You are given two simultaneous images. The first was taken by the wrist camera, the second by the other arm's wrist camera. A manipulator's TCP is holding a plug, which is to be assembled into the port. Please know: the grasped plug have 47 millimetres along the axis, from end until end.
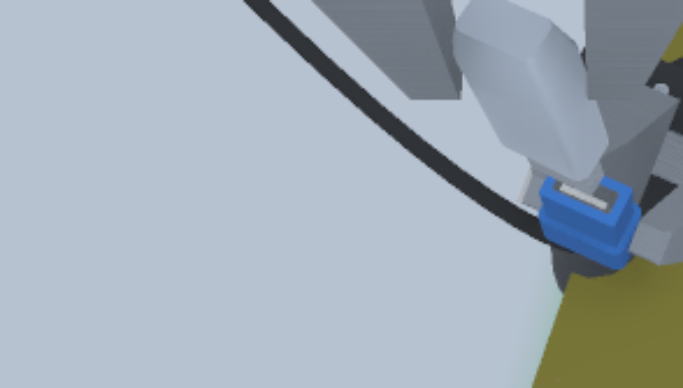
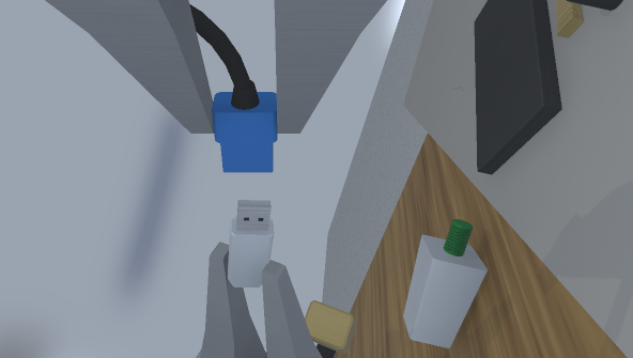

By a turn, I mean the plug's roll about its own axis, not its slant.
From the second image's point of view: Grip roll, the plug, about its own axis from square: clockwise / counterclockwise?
Counterclockwise

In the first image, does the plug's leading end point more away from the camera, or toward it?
Away
